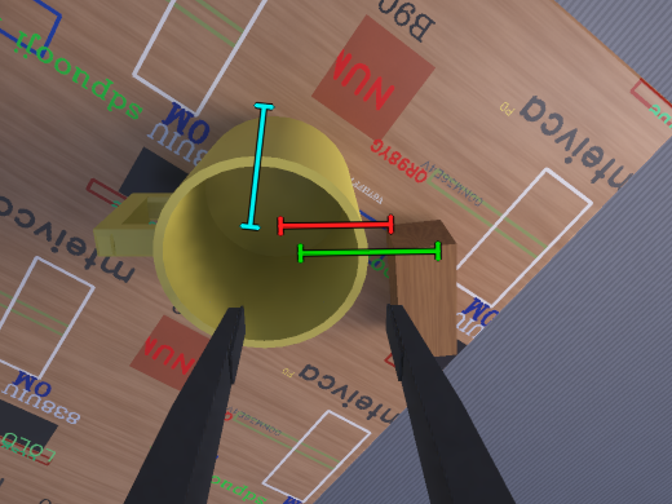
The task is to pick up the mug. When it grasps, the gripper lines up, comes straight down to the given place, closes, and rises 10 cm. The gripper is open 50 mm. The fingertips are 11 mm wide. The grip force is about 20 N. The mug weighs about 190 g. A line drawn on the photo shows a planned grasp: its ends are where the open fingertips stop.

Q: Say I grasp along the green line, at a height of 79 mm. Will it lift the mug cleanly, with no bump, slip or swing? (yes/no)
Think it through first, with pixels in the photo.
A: Open fingertips: (300, 253) and (438, 251)
Way in: clear.
Between the pads: nothing. They close 3 mm short of it.
Answer: no
